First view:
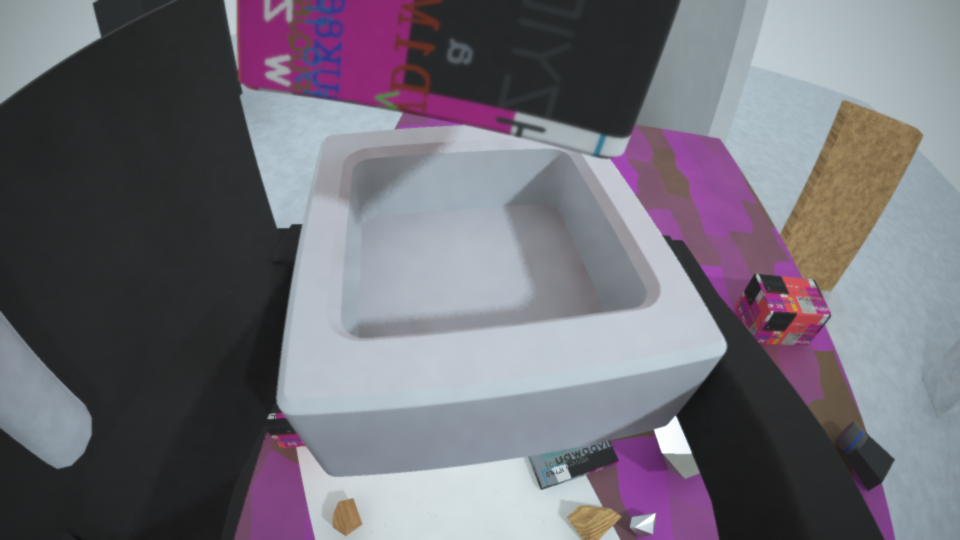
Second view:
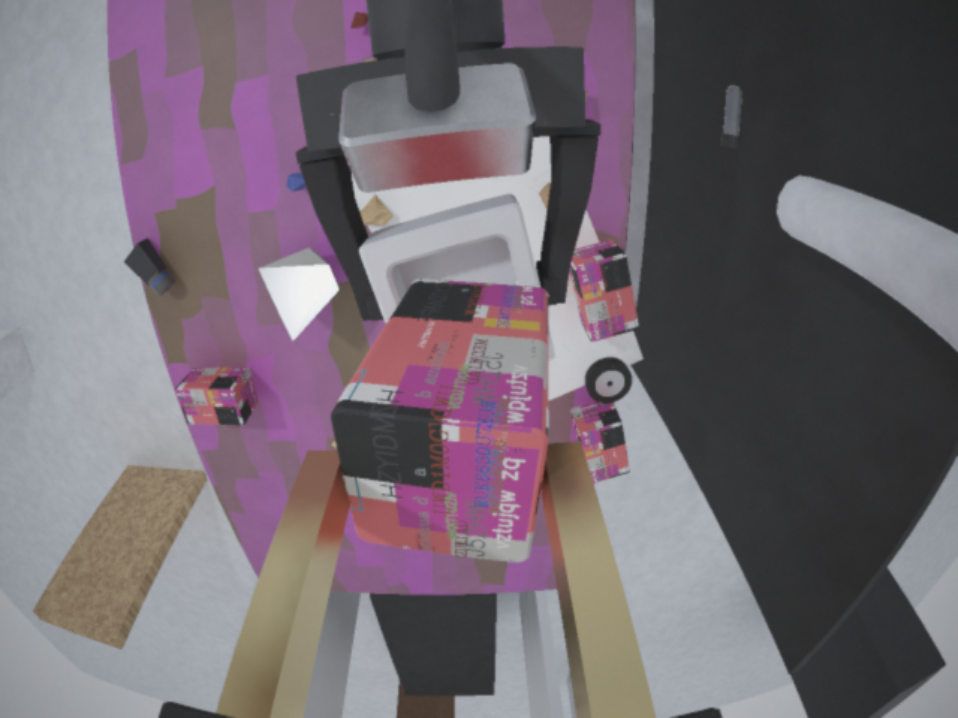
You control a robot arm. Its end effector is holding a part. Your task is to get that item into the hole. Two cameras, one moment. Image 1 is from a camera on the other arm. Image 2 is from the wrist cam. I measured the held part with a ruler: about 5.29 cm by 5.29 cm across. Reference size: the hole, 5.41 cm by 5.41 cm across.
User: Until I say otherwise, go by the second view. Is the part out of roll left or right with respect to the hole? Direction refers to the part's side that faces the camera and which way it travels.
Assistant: right
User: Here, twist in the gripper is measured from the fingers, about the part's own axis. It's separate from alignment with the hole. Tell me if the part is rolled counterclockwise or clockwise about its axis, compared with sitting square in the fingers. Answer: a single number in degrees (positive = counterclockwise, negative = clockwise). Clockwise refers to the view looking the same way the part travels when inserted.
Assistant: -4
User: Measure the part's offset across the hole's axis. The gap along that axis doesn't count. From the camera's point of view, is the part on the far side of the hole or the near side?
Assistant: The far side
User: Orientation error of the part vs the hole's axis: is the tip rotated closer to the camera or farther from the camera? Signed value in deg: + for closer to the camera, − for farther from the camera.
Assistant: 3
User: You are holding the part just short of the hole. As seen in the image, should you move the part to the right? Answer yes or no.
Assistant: No
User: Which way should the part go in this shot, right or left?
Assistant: It should go left.
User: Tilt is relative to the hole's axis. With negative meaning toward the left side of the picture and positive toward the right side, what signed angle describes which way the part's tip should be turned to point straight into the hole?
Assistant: -8°
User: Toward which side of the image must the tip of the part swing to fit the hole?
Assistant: Left
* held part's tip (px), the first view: [452, 59]
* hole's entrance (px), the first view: [480, 211]
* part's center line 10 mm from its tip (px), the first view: [462, 4]
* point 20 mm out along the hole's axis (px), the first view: [485, 121]
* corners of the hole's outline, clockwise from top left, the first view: [352, 153], [566, 141], [658, 298], [337, 332]
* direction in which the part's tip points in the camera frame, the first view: [-0.19, 0.72, 0.67]
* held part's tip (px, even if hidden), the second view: [477, 342]
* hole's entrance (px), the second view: [462, 306]
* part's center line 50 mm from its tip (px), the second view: [457, 419]
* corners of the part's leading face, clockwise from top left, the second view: [413, 279], [546, 289], [535, 399], [418, 388]
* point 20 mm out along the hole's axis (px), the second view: [461, 324]
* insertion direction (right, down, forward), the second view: [-0.02, -0.48, 0.88]
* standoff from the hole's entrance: 30 mm
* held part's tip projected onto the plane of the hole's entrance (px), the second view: [476, 313]
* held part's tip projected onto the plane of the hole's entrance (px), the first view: [451, 198]
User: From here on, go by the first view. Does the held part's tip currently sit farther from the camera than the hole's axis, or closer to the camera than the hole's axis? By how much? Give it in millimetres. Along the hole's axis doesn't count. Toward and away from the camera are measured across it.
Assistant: farther, 4 mm
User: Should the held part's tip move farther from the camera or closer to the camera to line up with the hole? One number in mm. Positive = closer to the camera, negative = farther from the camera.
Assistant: 4
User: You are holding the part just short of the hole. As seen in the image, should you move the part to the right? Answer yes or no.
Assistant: Yes
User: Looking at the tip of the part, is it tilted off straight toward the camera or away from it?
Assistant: Toward
